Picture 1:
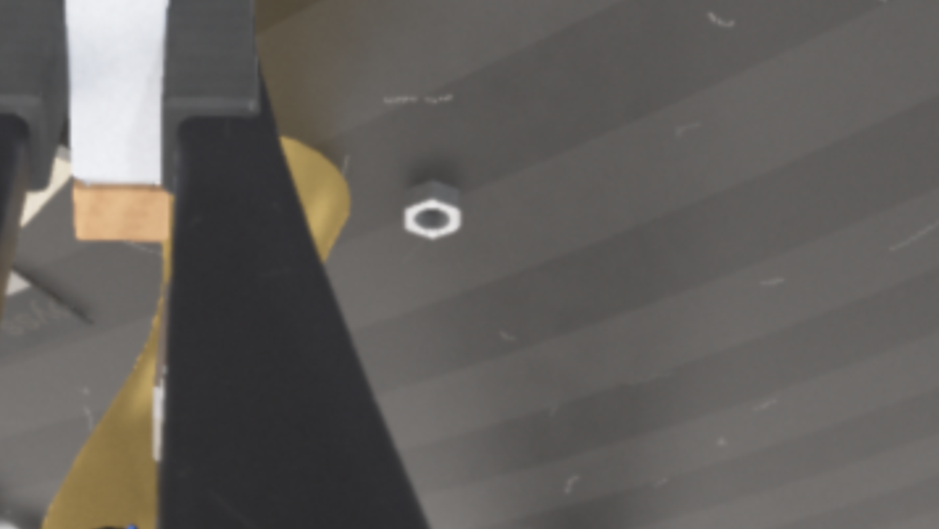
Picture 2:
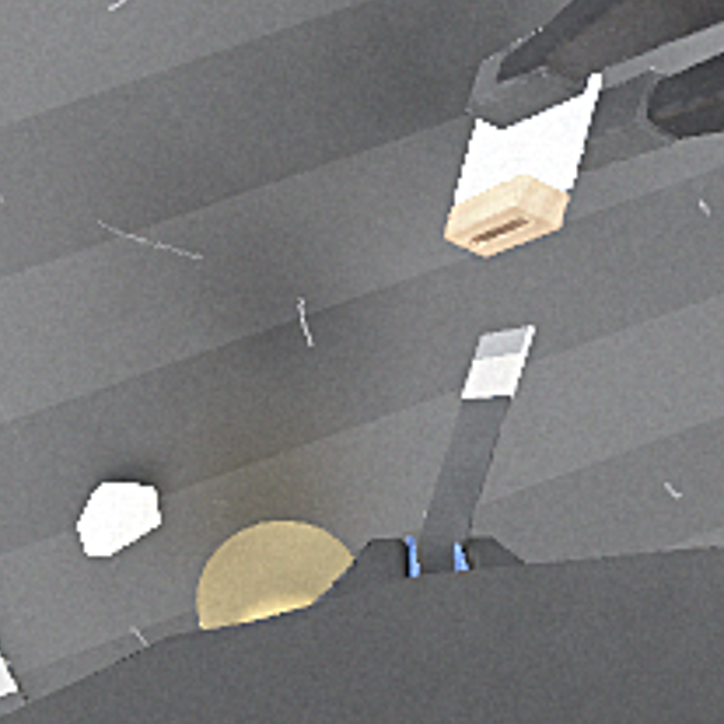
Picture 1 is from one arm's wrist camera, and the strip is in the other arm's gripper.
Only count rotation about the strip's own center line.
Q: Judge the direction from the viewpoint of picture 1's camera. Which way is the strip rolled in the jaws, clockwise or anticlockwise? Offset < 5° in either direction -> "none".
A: Anticlockwise
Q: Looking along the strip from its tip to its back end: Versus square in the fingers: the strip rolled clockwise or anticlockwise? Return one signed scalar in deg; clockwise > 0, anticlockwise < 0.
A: -21
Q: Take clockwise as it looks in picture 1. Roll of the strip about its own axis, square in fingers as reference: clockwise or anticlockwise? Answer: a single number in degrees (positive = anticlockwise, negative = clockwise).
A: +21
